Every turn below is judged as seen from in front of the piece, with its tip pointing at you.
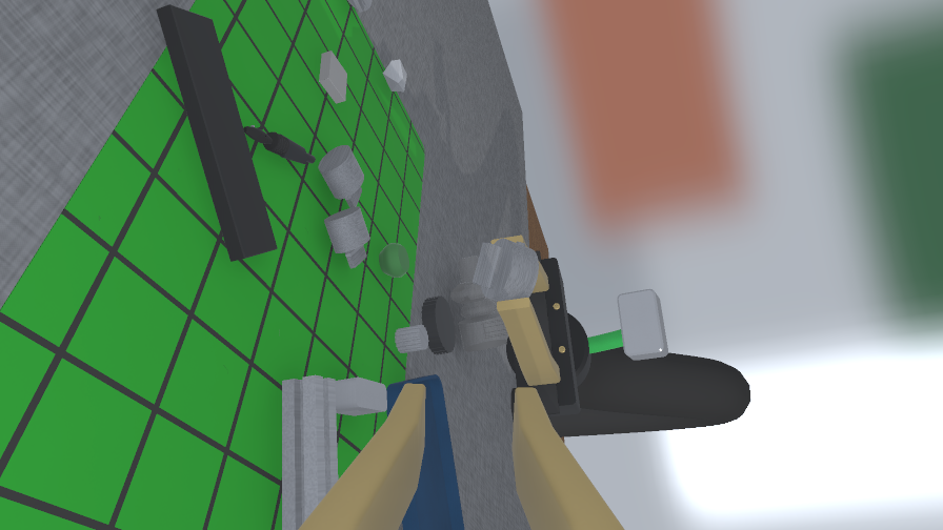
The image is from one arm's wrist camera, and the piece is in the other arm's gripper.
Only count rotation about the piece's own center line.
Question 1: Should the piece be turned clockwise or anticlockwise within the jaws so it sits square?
anticlockwise
